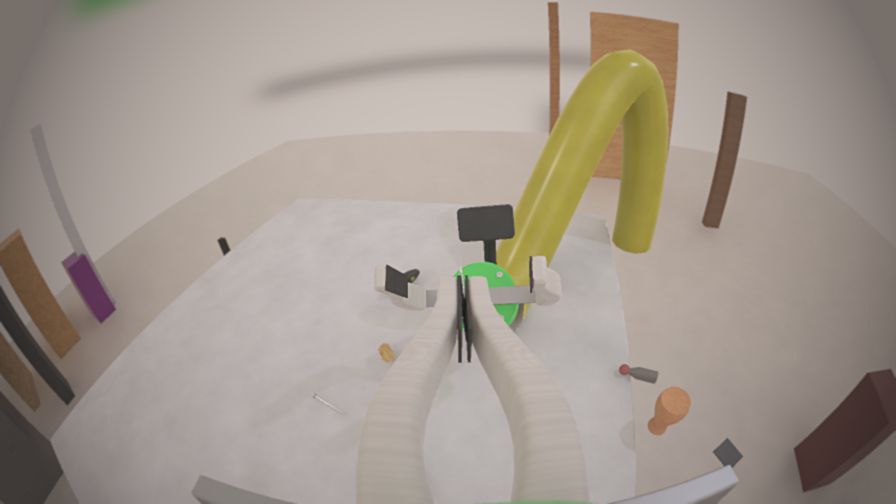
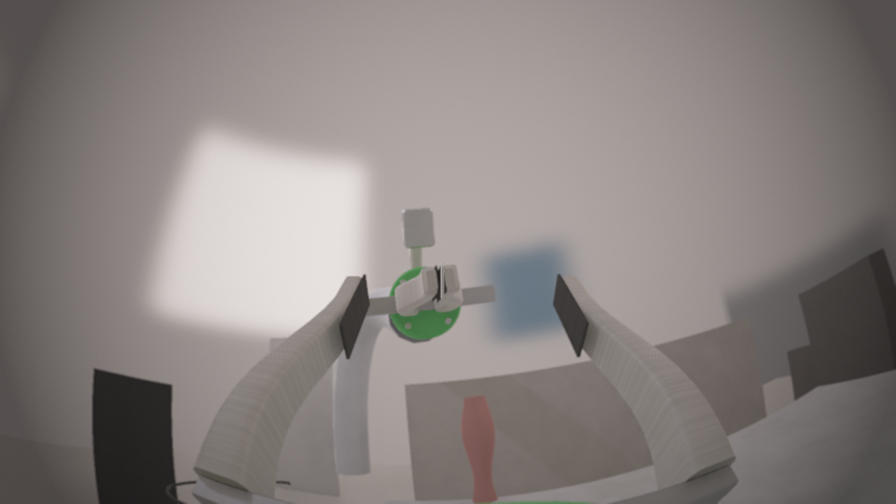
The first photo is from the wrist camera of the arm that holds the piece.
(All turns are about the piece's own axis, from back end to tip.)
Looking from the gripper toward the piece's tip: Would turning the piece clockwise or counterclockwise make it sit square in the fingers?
Clockwise
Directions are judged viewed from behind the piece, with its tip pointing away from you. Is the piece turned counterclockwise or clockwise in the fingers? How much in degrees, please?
Counterclockwise, 7°
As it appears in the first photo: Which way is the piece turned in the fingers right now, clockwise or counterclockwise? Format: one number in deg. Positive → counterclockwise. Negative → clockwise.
7
